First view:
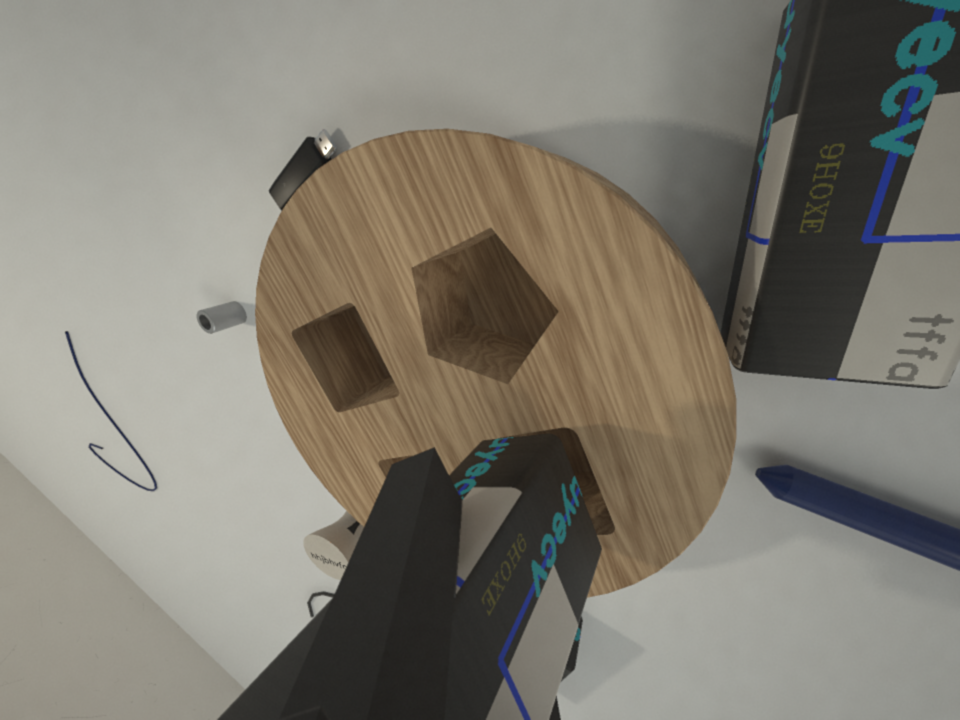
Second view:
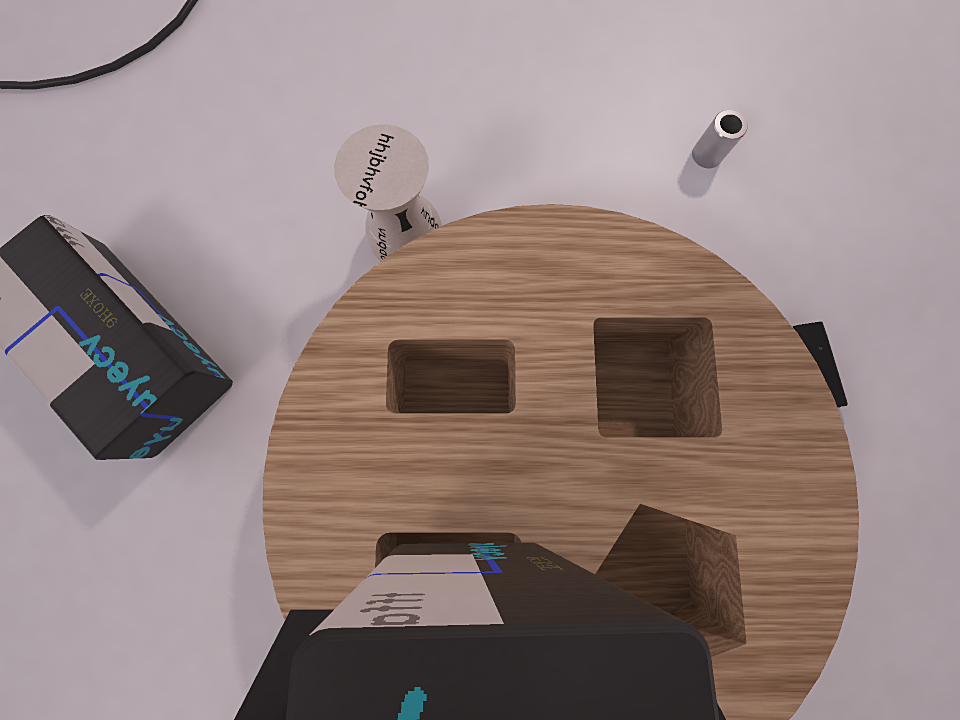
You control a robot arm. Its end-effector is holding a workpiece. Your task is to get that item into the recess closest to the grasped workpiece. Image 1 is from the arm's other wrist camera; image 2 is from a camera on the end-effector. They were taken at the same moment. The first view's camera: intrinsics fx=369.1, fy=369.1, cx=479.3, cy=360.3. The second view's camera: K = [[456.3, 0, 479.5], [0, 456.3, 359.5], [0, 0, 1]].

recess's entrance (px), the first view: (552, 486)
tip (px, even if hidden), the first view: (538, 494)
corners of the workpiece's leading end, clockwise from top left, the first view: (480, 441), (557, 433), (601, 551), (523, 543)
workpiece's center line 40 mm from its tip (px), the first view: (470, 610)
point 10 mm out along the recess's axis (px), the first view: (545, 507)
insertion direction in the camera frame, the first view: [0.39, -0.39, 0.83]
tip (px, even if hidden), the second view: (468, 602)
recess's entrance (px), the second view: (448, 588)
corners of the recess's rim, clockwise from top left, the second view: (376, 532), (522, 532), (524, 646), (371, 646)
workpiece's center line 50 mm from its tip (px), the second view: (483, 674)
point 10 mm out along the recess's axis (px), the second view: (446, 600)
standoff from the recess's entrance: 10.6 mm
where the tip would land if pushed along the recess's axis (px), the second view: (469, 589)
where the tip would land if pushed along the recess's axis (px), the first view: (547, 471)

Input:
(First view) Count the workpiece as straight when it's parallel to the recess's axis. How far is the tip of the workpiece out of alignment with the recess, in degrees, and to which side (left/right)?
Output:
7.2 degrees, right

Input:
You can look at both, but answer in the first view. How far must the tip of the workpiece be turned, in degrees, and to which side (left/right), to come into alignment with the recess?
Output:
7.2 degrees, left

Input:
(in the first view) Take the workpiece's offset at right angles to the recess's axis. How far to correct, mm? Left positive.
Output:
-3.2 mm

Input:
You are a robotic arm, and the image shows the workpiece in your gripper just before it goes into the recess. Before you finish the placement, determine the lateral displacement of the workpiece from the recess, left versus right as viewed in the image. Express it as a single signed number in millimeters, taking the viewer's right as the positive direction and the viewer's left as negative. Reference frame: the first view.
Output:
-3.2 mm

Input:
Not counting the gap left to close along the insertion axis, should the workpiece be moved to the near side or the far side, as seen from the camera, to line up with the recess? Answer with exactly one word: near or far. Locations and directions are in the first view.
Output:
far

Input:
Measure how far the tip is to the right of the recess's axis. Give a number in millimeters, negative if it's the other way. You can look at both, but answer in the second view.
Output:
5.7
